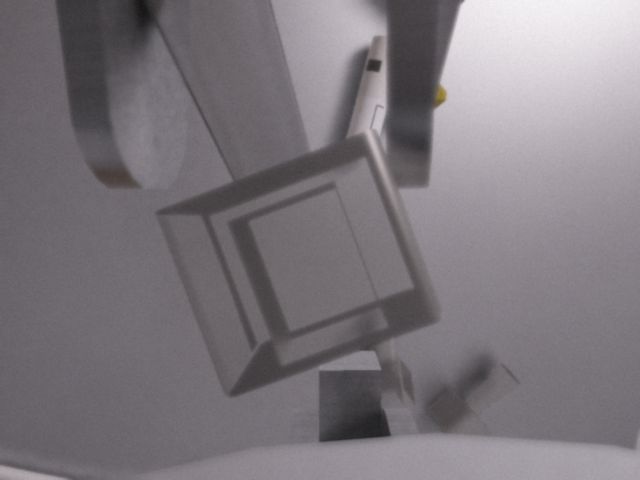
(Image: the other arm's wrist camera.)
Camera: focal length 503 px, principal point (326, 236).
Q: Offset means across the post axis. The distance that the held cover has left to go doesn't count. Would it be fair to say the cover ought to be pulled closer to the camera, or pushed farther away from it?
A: pushed

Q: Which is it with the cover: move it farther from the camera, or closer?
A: Move it farther from the camera, 32.2 mm.

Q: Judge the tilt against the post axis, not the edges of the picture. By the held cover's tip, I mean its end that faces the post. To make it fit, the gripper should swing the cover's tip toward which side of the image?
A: Left

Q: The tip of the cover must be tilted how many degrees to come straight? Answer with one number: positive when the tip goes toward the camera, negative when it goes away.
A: -2.1°

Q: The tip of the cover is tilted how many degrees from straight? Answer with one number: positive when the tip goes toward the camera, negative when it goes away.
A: +2.1°

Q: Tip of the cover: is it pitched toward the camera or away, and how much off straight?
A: Toward, 2.1°

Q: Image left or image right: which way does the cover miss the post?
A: Image left
